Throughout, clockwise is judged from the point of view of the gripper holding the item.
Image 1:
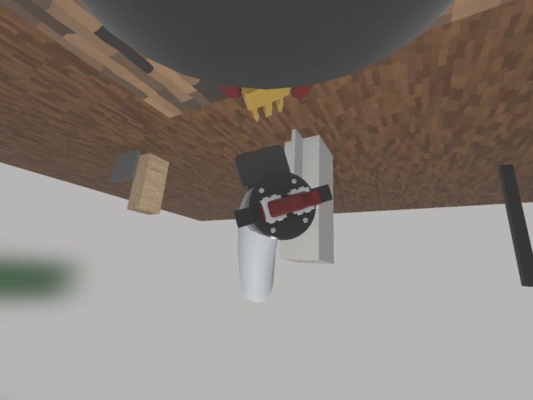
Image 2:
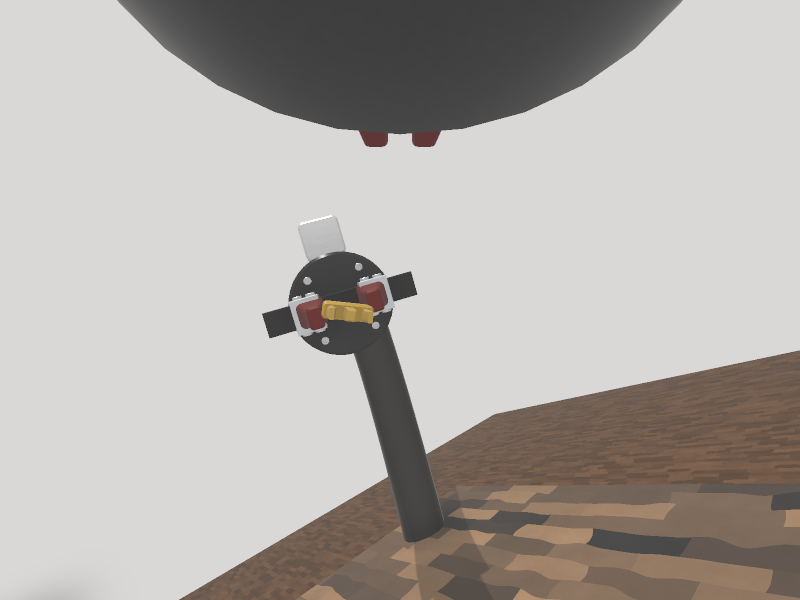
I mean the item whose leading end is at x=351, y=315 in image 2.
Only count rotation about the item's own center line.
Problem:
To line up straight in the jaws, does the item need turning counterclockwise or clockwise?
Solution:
clockwise
